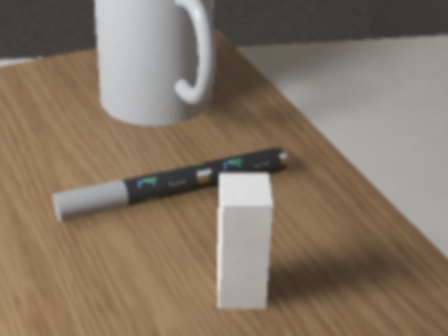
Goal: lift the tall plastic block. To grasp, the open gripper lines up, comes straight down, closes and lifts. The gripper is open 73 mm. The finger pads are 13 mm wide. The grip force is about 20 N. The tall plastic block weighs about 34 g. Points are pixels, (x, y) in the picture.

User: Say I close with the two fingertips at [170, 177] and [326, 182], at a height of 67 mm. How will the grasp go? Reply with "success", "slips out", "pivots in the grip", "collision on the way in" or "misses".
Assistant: misses
